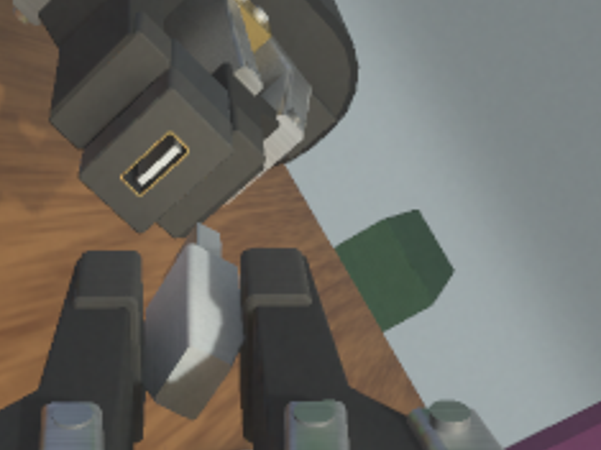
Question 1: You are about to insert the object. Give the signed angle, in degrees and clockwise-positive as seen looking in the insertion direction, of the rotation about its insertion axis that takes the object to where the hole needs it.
+17°

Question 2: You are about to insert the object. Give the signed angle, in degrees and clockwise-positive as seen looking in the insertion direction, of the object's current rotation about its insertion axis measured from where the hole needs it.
-17°

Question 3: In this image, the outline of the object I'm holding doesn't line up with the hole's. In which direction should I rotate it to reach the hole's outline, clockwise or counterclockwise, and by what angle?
Clockwise, 17°.

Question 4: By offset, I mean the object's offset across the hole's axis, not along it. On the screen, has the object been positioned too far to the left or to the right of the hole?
It has been positioned too far to the right.

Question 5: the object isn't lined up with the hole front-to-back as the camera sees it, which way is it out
back, away from the camera

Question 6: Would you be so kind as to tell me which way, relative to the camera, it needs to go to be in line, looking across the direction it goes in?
Toward the camera

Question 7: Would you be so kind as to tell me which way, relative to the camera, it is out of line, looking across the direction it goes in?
Away from the camera

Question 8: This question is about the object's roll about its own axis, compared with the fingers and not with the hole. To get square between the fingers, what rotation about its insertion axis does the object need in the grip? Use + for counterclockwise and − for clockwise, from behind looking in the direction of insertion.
30°
